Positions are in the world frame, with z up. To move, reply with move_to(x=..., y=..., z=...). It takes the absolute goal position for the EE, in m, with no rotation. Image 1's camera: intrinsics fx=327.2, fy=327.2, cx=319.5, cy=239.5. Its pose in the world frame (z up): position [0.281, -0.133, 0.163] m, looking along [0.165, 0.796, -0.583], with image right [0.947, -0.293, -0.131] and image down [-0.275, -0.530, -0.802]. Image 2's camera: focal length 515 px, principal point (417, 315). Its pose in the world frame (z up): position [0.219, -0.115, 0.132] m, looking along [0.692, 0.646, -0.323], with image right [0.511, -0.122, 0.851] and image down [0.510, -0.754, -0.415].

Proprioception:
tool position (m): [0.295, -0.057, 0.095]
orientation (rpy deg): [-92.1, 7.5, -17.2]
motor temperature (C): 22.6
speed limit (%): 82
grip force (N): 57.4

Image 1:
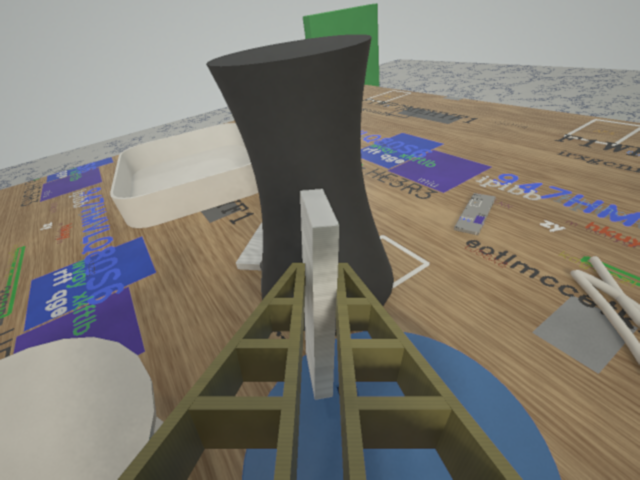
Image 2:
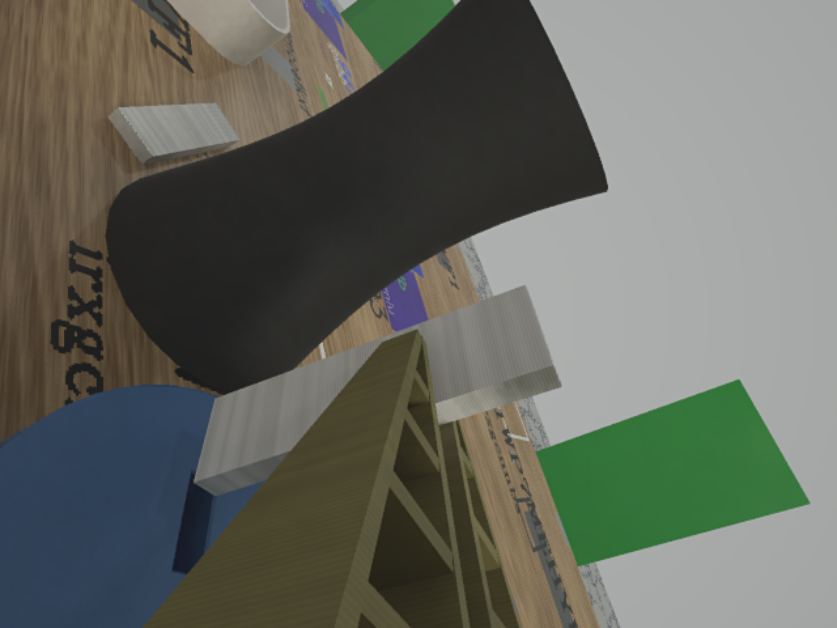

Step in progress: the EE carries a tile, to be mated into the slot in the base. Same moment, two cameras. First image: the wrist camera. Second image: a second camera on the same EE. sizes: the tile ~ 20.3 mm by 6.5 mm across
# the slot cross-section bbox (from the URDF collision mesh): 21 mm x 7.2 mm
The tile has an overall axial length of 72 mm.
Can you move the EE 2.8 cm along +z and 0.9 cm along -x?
move_to(x=0.286, y=-0.057, z=0.123)
